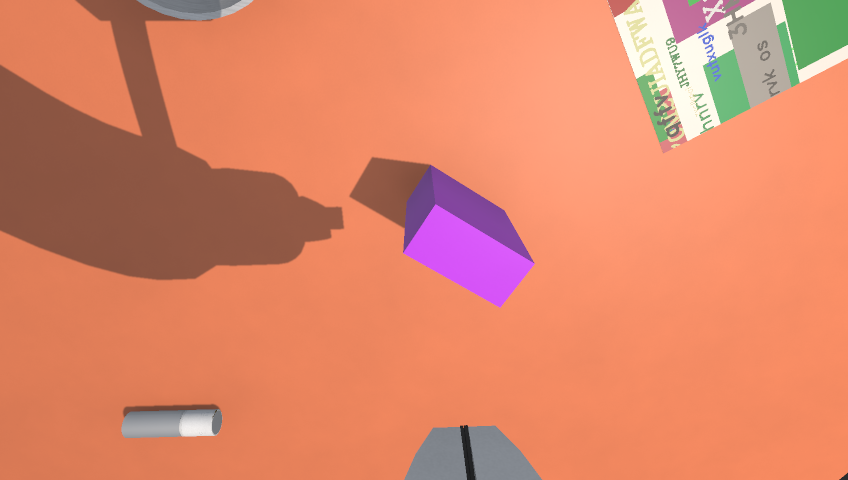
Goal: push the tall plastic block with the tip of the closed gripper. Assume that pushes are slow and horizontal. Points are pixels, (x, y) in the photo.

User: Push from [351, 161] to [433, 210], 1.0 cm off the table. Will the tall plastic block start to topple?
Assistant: No
